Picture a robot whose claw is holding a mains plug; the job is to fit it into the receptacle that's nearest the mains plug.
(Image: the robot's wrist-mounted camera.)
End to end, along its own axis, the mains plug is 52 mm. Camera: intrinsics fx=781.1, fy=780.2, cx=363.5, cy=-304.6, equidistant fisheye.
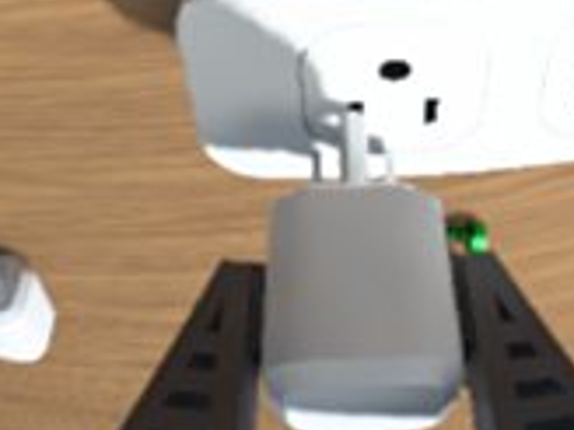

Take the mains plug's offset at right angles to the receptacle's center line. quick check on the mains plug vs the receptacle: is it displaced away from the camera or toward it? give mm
away from the camera, 10.2 mm
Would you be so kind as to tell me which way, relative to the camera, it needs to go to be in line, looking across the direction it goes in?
Toward the camera
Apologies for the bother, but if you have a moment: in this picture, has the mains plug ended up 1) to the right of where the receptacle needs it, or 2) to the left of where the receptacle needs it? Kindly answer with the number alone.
2
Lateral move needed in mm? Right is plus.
7.6 mm
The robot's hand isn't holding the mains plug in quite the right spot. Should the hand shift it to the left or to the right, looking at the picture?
It should shift it to the right.
